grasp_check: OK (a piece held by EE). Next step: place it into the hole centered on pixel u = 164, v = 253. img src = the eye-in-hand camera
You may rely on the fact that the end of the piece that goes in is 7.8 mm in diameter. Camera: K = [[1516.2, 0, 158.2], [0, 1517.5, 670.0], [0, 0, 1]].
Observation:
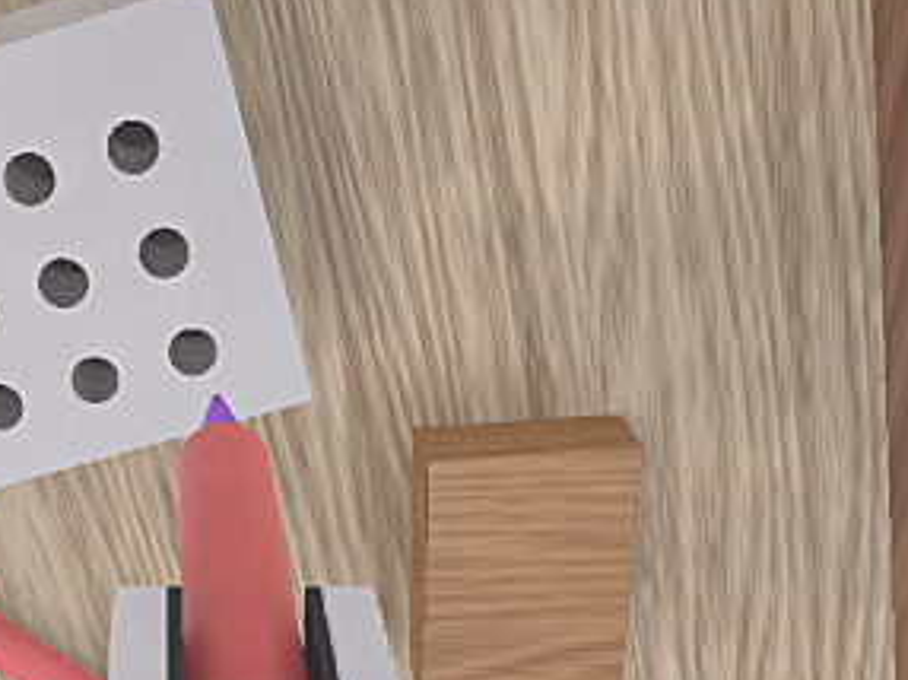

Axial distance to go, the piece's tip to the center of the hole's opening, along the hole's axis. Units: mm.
Can't tell exactly when looking along the axis: about 45 to 72 mm. A look from the side would help.

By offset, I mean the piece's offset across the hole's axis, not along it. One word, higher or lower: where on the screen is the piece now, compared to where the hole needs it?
lower

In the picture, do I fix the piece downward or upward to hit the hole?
Fix it upward in the picture.
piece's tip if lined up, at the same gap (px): [165, 390]
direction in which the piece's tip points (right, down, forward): [0.00, -0.50, 0.87]
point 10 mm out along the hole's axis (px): [164, 269]
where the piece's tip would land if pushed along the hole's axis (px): [203, 260]
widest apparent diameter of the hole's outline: 51 px
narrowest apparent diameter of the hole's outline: 51 px
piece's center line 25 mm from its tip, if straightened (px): [224, 476]

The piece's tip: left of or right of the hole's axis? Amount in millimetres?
6.5 mm right

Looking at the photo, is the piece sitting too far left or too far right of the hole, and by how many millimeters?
Too far right, 6.5 mm
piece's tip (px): [217, 399]
